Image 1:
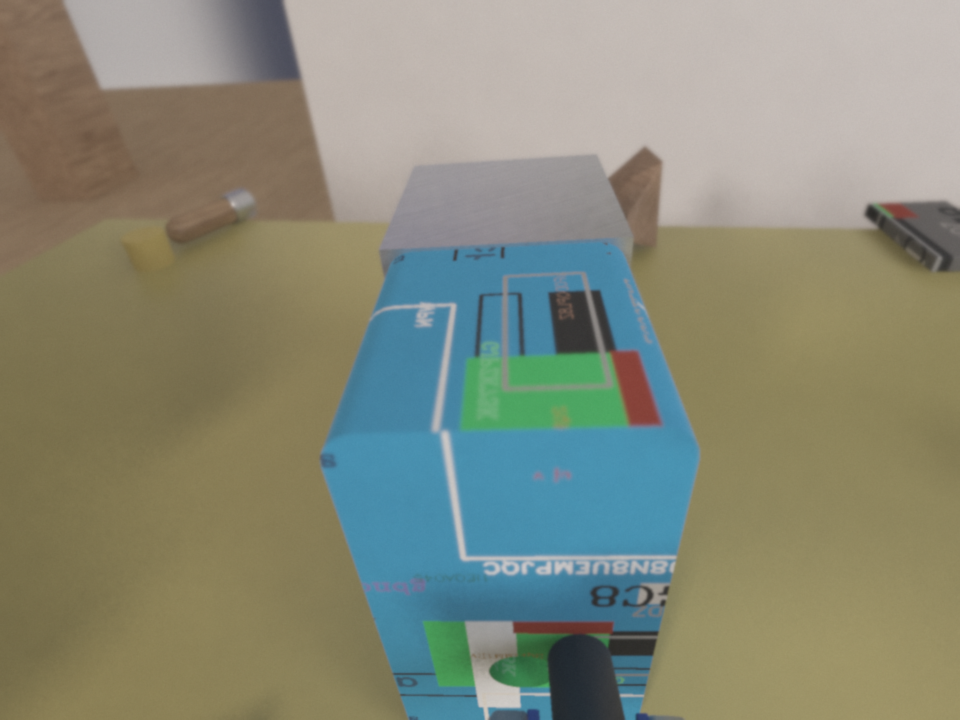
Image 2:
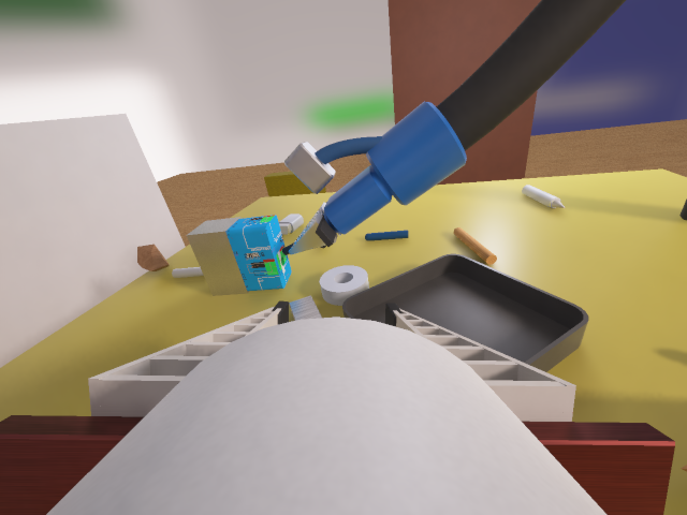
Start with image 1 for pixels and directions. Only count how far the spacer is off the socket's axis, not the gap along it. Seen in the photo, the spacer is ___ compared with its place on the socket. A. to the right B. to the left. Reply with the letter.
A
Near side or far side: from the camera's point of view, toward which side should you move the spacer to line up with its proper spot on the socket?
Far side
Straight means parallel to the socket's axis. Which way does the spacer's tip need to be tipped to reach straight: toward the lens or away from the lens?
Toward the lens, by 22°.
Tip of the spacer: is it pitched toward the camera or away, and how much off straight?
Away, 22°
